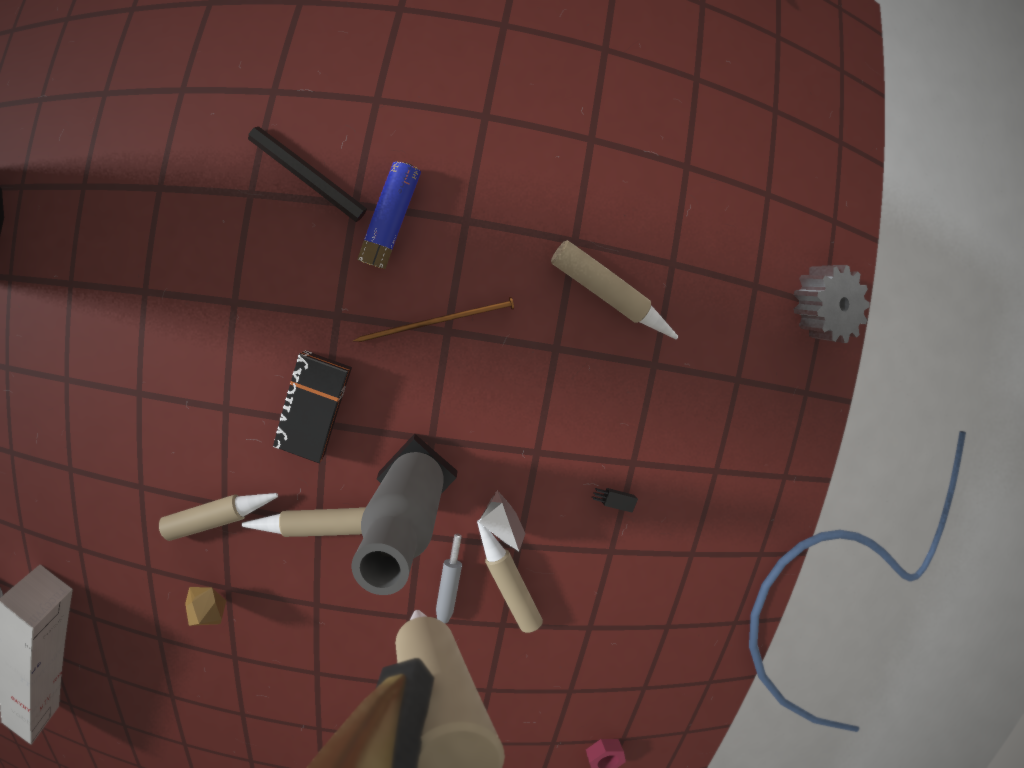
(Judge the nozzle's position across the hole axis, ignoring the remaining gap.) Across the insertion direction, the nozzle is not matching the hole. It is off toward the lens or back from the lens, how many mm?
Back from the lens, 0.9 mm.
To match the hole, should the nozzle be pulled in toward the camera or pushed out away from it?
Pulled in
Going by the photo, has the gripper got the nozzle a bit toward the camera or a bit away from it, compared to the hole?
A bit away from the camera, 0.9 mm.
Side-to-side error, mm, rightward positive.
14.1 mm
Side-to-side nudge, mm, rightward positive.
-14.1 mm
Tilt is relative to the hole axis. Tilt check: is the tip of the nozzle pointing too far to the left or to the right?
left
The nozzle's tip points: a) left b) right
a
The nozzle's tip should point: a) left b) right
b
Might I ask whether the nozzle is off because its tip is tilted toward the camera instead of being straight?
No
